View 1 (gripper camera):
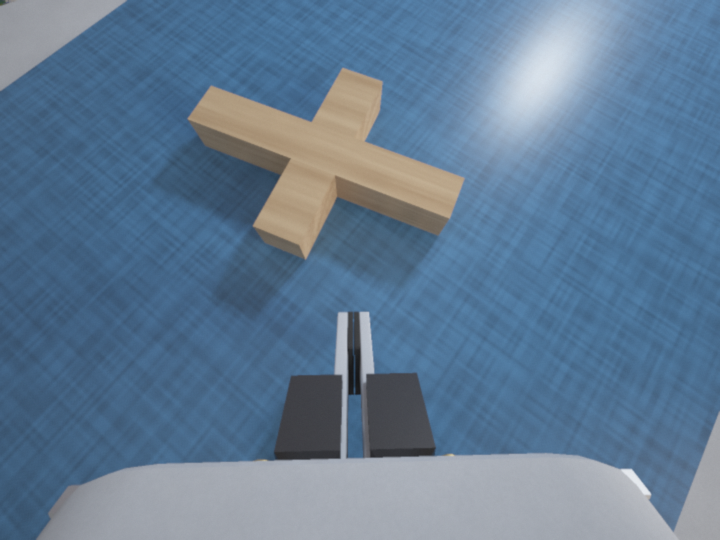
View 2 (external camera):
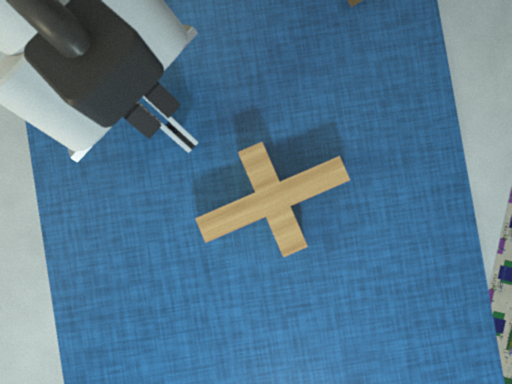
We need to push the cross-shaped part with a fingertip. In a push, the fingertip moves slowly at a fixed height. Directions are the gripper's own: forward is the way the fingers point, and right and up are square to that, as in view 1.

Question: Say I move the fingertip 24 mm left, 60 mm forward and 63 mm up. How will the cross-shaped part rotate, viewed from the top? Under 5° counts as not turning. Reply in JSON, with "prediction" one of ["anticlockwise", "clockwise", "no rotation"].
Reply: {"prediction": "clockwise"}

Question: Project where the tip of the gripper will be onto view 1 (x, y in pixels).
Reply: (298, 142)

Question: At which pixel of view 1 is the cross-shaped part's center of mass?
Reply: (324, 160)
